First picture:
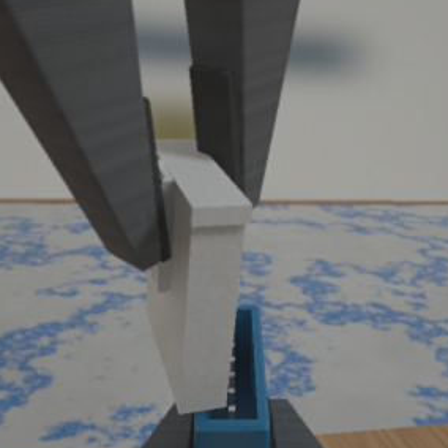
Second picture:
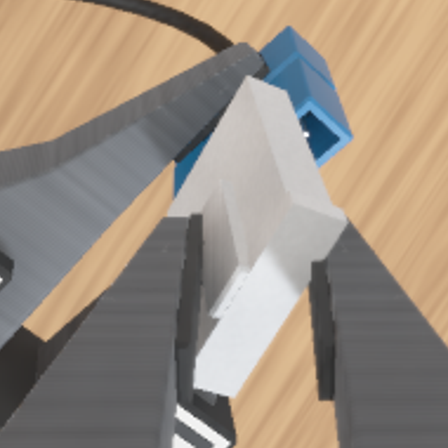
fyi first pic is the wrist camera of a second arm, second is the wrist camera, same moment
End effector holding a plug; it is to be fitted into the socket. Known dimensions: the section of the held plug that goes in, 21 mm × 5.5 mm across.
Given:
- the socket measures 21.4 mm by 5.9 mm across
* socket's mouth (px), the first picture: (231,357)
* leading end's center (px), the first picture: (181,355)
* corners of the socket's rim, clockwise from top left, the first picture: (211,309), (251,309), (258,419), (205,419)
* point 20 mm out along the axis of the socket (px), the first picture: (231,218)
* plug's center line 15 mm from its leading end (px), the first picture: (188,252)
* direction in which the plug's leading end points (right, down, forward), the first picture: [-0.09, 0.92, 0.38]
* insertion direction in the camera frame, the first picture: [0.00, 0.91, 0.42]
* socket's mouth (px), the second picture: (262,179)
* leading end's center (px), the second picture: (225,151)
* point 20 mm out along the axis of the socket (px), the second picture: (279,290)
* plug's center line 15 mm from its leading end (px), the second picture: (244,231)
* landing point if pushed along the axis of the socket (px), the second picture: (225,149)
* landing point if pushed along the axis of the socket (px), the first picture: (181,358)
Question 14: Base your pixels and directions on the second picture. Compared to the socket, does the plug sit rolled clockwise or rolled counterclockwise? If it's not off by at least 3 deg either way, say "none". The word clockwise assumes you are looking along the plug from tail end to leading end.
counterclockwise
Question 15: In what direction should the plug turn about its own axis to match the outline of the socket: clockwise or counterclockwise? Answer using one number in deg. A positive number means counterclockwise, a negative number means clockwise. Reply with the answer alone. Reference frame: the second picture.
-18
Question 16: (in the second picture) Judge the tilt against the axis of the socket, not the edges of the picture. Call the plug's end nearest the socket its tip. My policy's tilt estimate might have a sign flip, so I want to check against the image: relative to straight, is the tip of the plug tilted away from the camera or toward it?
The tip is tilted toward the camera.
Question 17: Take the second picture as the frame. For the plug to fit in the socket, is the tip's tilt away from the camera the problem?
No
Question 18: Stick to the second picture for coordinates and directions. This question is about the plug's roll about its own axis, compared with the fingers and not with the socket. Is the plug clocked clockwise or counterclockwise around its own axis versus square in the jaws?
clockwise
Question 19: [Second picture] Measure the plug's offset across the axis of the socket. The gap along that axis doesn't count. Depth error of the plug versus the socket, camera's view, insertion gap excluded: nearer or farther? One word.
nearer
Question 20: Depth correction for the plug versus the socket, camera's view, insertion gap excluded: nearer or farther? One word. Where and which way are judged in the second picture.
farther
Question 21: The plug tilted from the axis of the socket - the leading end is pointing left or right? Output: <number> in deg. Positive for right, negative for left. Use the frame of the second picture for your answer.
-5
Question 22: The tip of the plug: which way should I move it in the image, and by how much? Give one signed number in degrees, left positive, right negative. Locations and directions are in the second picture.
-5°
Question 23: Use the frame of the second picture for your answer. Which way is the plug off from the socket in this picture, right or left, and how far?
Left, 4 mm
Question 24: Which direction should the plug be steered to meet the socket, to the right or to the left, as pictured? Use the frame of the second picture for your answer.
It should be steered to the right.
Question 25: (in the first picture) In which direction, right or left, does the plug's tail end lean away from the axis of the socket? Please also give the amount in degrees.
5 deg right
